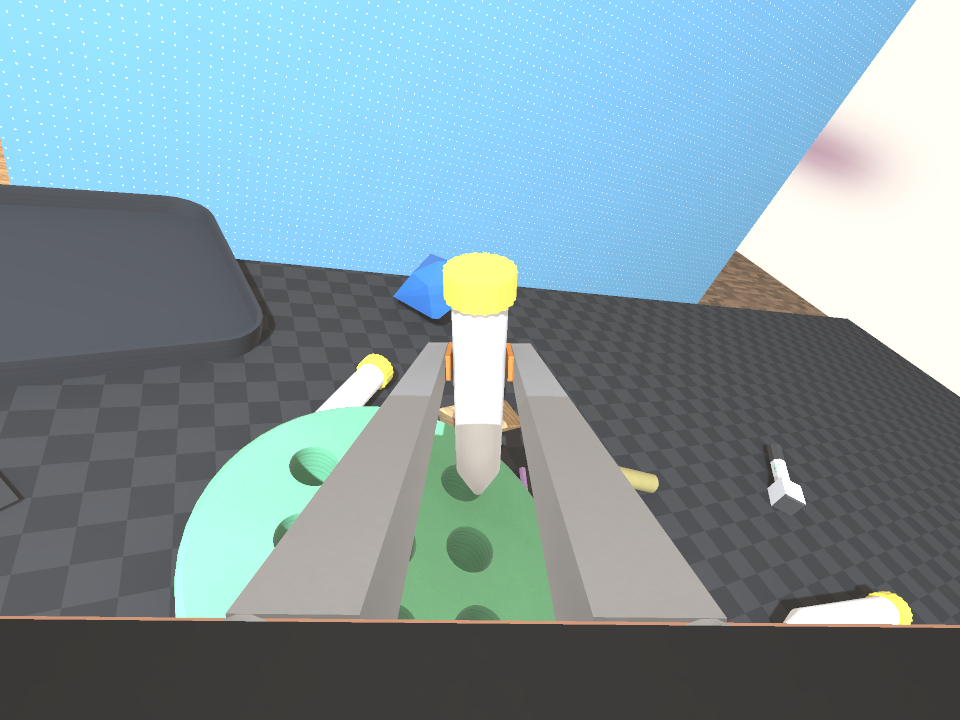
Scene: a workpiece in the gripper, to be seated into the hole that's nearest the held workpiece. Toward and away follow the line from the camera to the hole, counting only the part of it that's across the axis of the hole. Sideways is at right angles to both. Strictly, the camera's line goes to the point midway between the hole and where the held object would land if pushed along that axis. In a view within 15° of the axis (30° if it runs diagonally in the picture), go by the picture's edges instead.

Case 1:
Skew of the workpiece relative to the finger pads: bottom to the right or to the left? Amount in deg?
0°

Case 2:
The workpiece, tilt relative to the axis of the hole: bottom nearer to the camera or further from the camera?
further

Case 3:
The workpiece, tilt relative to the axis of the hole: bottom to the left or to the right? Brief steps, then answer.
Bottom at (477, 490)
50 mm back along its center line: (478, 396)
If it were straight, that would be at (526, 402)
The difference has a component of 44.7 px to the left
At about 2.96 px/mm, that's 44.7 / 2.96 = 15.1 mm
Its top leans asin(15.1 / 50) = 18° that way, so its bottom points to the right
Final answer: right

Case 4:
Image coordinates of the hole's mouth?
(462, 482)

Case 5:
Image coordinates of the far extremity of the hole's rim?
(470, 468)

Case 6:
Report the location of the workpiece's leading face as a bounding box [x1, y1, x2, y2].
[472, 486, 483, 494]

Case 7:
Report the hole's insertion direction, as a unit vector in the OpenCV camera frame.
[-0.34, 0.75, 0.56]

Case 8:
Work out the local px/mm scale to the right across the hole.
2.5

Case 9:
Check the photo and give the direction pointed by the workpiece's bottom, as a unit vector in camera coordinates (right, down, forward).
[-0.01, 0.80, 0.60]

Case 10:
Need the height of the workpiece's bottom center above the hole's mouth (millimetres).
1.9 mm

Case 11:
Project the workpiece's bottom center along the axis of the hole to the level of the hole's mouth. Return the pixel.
(476, 493)

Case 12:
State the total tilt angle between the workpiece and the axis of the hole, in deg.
19°
